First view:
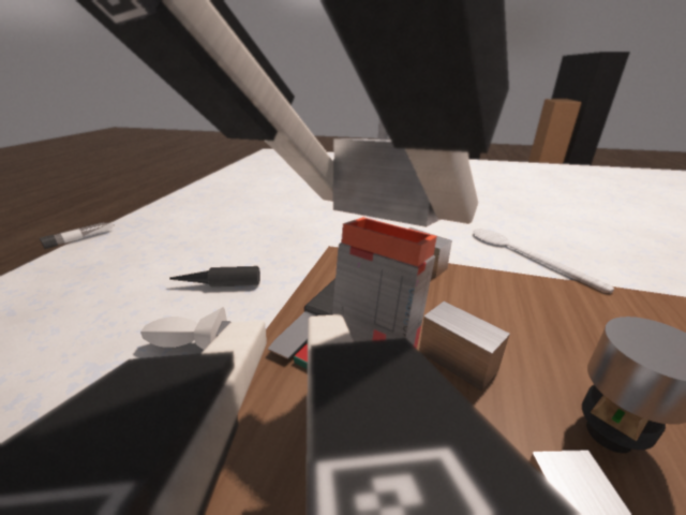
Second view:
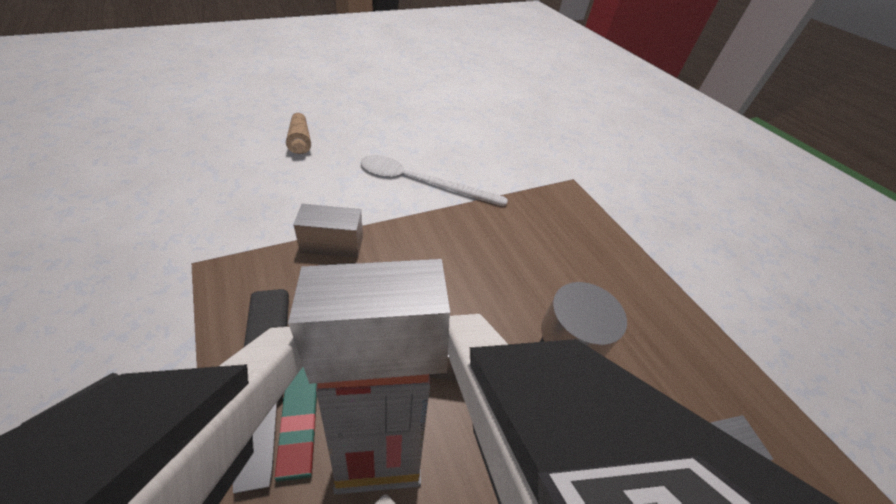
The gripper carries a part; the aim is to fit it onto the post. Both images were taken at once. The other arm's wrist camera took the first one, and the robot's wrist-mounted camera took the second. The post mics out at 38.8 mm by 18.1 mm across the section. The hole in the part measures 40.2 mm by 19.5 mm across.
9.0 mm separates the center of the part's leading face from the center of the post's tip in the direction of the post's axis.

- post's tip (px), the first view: (389, 229)
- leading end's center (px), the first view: (388, 213)
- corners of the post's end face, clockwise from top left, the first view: (342, 223), (363, 216), (437, 235), (421, 245)
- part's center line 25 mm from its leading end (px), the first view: (393, 151)
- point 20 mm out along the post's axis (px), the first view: (395, 185)
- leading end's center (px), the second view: (379, 349)
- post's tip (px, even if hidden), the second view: (374, 348)
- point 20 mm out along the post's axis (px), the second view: (372, 311)
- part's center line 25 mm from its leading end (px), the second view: (373, 298)
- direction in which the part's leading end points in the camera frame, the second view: [-0.02, 0.76, 0.64]
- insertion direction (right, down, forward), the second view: [-0.09, 0.77, 0.63]
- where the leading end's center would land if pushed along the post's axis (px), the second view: (380, 365)
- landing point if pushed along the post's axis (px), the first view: (385, 234)
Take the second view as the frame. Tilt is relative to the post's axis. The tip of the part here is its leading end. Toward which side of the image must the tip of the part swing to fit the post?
Left
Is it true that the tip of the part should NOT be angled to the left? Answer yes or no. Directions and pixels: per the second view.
no
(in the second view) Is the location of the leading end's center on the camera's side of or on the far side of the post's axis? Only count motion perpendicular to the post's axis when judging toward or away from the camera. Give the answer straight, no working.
camera's side
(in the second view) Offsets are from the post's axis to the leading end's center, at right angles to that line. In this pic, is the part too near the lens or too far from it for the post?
Too near
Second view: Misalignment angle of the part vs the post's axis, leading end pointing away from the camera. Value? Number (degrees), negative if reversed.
0
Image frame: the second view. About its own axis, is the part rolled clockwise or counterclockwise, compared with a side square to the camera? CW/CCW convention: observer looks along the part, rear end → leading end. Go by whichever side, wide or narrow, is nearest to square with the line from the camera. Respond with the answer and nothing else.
clockwise
